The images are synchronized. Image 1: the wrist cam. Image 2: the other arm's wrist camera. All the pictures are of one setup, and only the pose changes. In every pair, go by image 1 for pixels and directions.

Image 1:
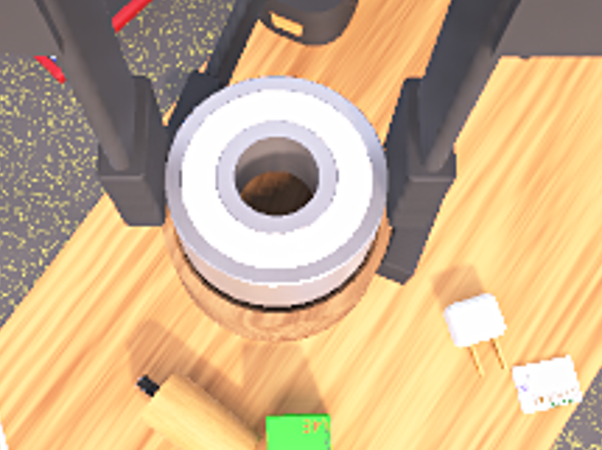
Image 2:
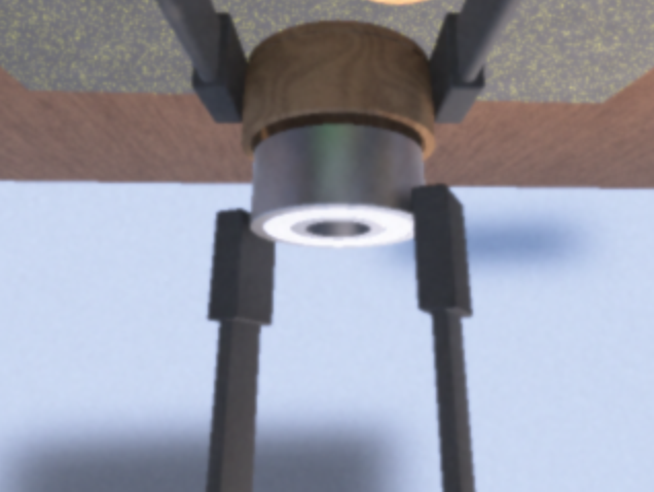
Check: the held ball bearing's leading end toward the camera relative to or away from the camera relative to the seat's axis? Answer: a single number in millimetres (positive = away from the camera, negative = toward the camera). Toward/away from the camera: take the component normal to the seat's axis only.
-0.1
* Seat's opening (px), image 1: x=276, y=210

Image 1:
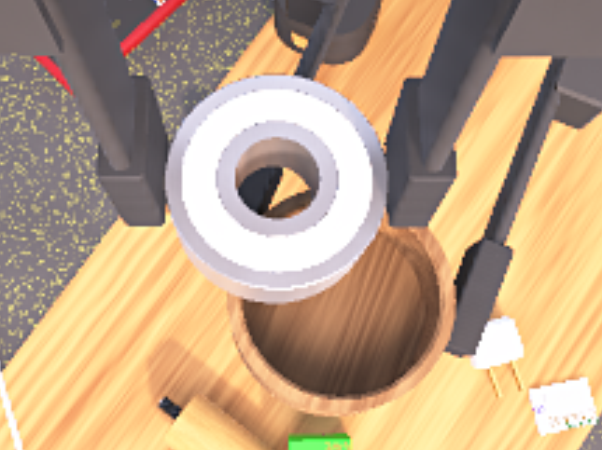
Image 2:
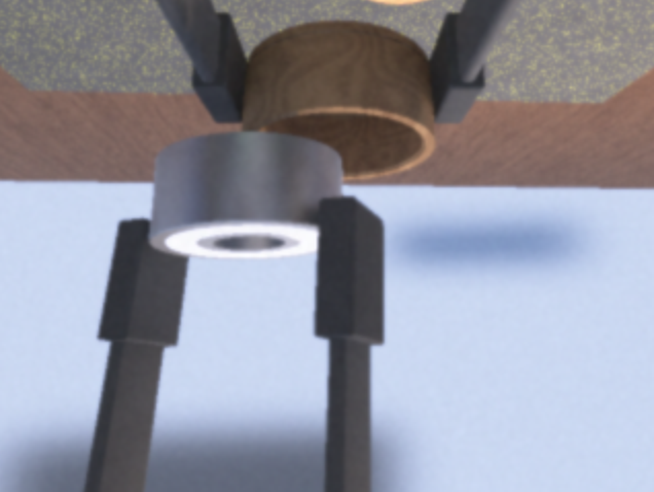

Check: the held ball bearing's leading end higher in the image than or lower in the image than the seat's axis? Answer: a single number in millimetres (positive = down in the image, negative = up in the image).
-18.9
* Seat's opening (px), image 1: x=341, y=294

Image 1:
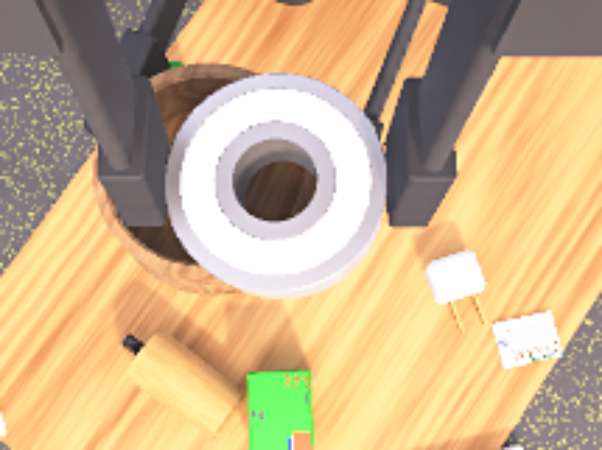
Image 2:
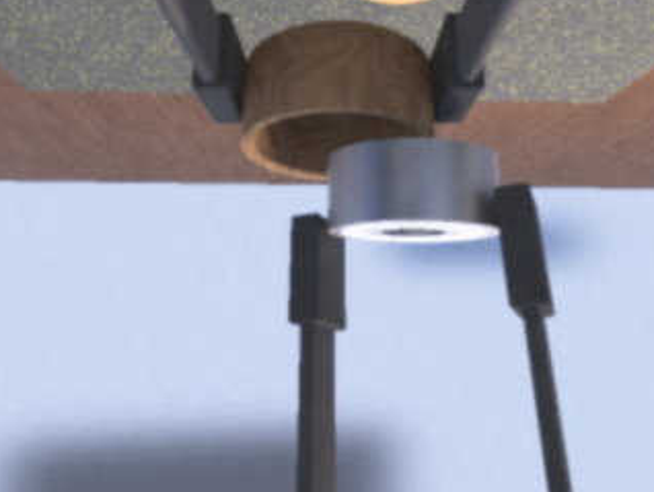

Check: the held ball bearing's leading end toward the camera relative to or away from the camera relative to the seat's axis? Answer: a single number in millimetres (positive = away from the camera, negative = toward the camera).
-12.3
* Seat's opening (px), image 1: x=204, y=165

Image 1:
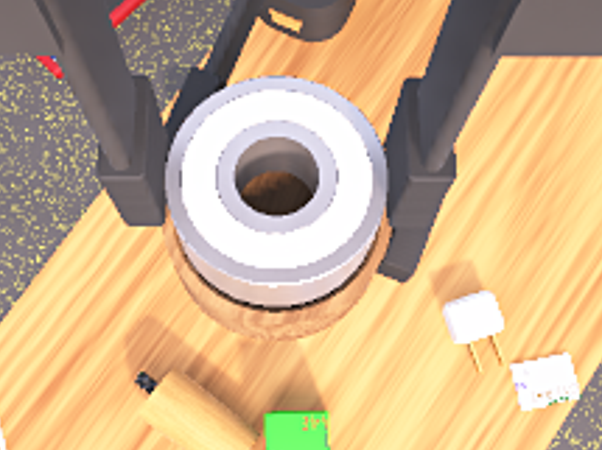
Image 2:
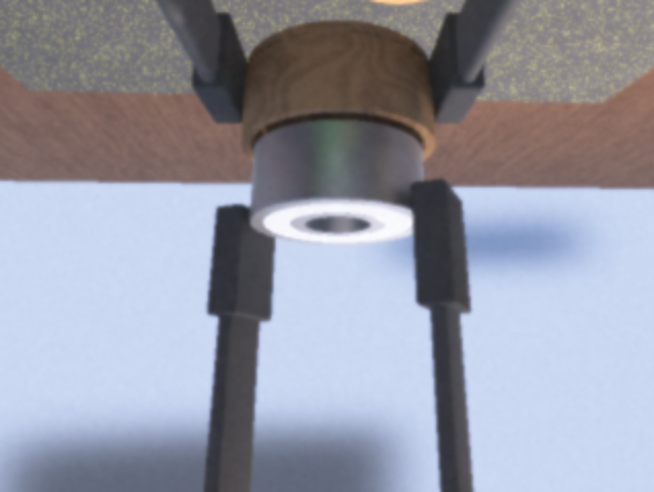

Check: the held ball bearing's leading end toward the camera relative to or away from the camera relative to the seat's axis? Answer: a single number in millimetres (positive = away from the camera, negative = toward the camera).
-0.1
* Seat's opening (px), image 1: x=276, y=208
